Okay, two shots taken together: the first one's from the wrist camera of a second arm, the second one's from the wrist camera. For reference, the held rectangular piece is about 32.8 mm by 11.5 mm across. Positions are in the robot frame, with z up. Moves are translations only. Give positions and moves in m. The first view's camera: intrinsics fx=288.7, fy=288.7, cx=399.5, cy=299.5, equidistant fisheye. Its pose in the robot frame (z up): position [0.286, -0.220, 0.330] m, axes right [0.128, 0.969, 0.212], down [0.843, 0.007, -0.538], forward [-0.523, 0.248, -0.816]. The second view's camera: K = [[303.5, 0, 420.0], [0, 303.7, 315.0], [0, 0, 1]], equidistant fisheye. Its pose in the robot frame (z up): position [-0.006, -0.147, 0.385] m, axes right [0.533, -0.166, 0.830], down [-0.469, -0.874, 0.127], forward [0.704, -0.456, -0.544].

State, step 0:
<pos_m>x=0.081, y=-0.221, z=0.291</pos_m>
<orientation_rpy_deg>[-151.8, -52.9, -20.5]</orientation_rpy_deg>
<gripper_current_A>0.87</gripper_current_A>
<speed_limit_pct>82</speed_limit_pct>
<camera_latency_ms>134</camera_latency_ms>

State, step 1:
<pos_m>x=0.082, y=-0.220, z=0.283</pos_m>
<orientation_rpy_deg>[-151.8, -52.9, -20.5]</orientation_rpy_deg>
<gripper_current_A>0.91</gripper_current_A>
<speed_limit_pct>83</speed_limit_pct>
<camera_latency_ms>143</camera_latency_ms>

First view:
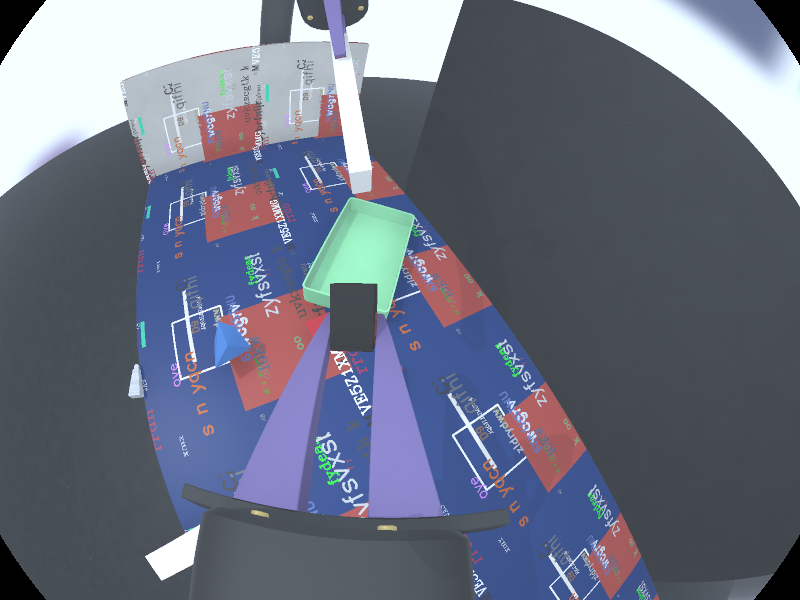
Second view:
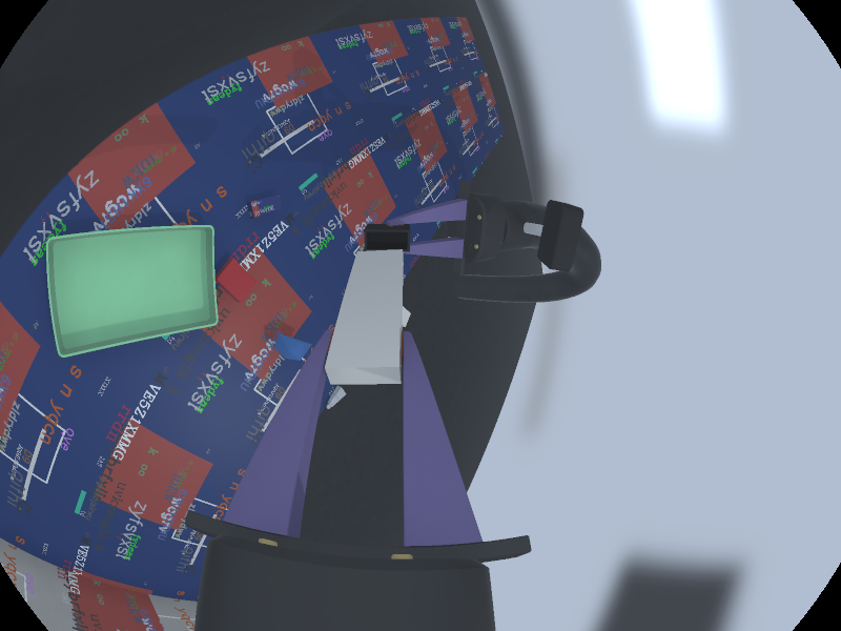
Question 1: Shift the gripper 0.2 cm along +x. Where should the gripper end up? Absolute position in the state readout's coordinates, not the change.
x=0.084, y=-0.220, z=0.283
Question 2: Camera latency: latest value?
143 ms
